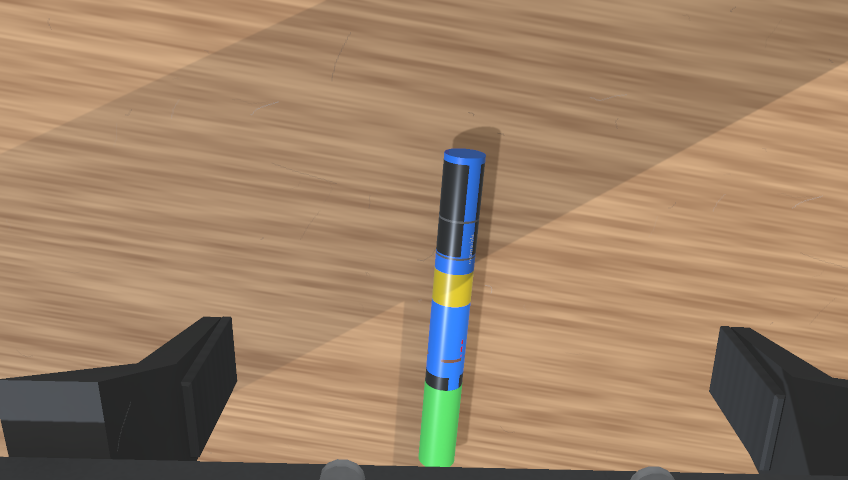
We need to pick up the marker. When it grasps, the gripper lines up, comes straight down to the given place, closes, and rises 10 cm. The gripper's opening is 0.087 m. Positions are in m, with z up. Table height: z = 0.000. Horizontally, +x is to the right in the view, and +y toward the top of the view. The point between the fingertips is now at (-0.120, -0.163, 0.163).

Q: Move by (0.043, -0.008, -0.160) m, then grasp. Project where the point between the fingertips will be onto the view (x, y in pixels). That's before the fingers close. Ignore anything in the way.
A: (565, 170)

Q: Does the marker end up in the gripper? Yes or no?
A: No

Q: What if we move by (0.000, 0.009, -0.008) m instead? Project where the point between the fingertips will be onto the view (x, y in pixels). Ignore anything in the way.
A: (472, 289)

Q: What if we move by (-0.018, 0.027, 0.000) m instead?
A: (373, 214)
